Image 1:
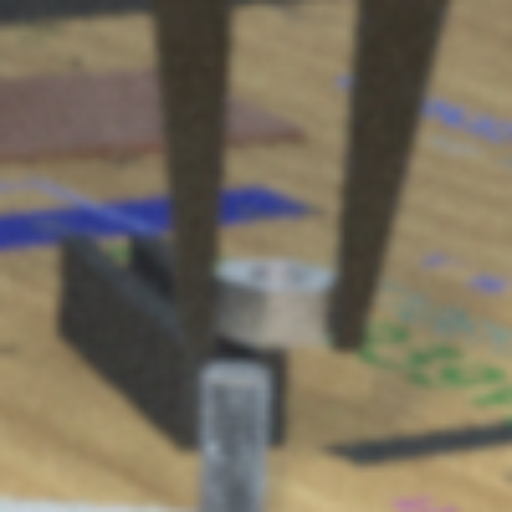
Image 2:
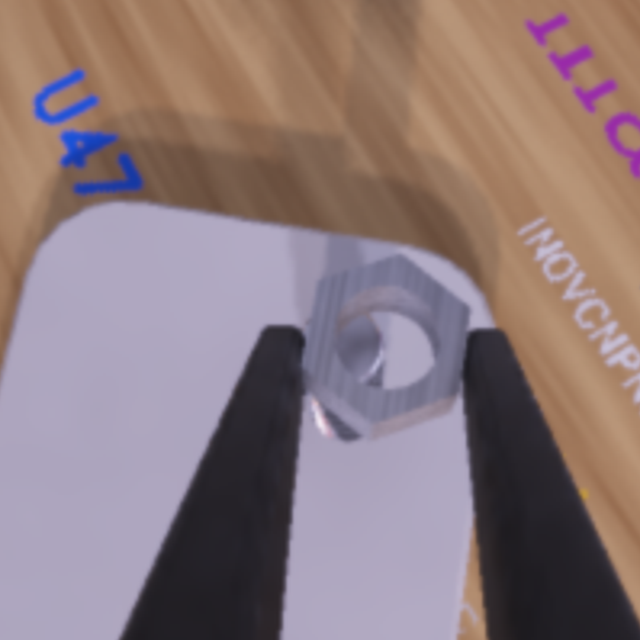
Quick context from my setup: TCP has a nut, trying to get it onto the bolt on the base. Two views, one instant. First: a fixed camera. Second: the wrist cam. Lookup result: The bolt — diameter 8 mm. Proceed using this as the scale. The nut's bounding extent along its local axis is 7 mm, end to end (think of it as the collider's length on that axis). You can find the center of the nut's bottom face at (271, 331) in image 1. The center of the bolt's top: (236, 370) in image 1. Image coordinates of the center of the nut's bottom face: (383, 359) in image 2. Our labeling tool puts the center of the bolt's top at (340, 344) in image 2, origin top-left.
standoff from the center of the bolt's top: 5.6 mm
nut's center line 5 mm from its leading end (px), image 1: (275, 289)
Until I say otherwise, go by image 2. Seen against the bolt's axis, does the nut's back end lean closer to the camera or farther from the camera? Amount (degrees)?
0°
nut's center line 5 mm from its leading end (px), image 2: (386, 343)
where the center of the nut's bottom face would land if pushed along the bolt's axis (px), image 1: (269, 378)
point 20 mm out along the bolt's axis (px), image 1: (242, 202)
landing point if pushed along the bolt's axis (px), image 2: (382, 377)
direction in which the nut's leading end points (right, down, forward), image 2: [-0.17, 0.42, 0.89]
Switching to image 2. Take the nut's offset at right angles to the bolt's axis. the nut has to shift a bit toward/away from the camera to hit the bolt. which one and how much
away, 3.2 mm
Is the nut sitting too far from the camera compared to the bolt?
No
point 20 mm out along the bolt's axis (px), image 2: (334, 268)
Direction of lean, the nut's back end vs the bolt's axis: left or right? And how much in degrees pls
right, 3°
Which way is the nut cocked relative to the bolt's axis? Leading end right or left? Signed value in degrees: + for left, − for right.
3
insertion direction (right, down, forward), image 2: [-0.12, 0.43, 0.90]
